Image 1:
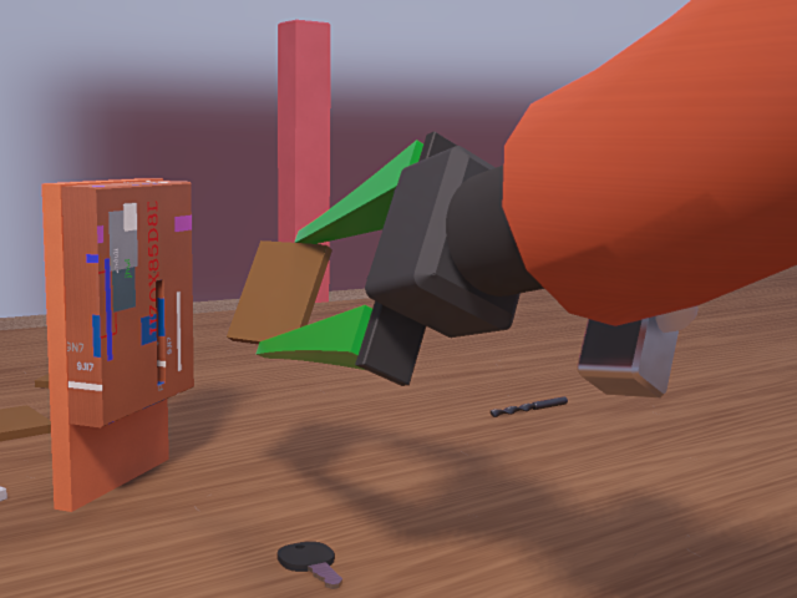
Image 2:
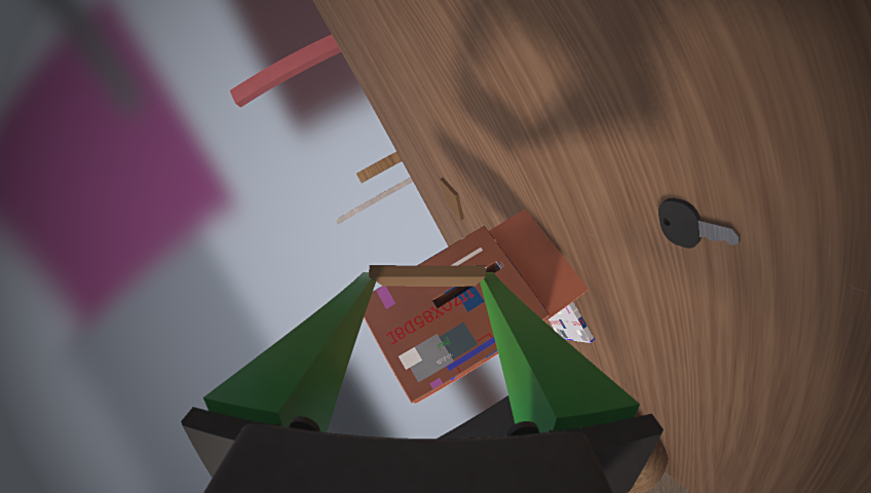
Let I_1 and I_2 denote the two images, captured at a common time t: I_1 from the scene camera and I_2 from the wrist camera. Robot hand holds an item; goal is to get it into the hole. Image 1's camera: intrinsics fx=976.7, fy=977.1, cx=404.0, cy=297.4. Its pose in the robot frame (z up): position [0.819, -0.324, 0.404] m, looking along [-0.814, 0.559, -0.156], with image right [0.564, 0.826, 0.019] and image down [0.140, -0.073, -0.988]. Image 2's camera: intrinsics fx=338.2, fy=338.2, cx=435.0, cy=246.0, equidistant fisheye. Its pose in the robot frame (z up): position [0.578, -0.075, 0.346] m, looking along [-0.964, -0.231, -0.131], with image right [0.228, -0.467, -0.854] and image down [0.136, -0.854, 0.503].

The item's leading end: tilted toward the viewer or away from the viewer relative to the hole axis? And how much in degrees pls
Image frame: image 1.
12.8° away
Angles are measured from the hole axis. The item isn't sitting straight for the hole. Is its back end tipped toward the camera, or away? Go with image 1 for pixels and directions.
Toward
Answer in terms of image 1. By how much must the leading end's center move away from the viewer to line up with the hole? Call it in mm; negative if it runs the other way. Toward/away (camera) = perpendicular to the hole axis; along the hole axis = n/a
4.9
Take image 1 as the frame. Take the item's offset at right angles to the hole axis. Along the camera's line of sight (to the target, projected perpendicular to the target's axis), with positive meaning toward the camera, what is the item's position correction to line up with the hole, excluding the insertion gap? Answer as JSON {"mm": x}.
{"mm": -4.9}
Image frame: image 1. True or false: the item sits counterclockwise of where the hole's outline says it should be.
False.
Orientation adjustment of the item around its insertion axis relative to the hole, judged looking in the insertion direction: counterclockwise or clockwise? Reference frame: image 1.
counterclockwise
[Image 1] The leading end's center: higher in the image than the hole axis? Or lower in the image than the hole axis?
Higher
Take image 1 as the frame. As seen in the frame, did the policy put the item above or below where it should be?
Above
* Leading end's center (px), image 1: [246, 290]
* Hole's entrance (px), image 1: [160, 332]
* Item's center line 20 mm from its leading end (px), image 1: [280, 293]
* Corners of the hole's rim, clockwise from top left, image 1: [155, 281], [163, 280], [165, 381], [158, 384]
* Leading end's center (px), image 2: [428, 281]
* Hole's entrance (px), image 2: [467, 284]
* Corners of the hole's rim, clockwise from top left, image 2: [432, 300], [495, 261], [500, 268], [437, 308]
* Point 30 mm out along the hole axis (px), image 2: [466, 269]
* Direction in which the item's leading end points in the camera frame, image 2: [0.00, 0.21, 0.98]
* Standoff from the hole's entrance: 46.7 mm
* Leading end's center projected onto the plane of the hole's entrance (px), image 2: [437, 303]
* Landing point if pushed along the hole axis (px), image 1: [159, 283]
